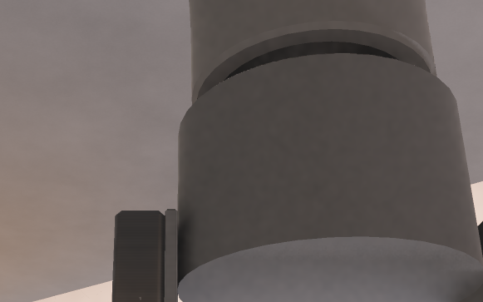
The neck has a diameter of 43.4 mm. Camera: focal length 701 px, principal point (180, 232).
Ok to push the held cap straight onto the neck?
Yes. It's lined up and straight, so push it straight on.
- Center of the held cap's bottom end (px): (313, 135)
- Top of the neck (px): (311, 103)
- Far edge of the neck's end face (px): (315, 156)
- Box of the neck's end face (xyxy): [196, 29, 431, 157]
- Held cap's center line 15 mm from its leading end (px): (319, 212)
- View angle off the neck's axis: 58°
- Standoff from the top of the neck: 6.7 mm
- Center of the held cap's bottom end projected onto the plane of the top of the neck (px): (311, 103)
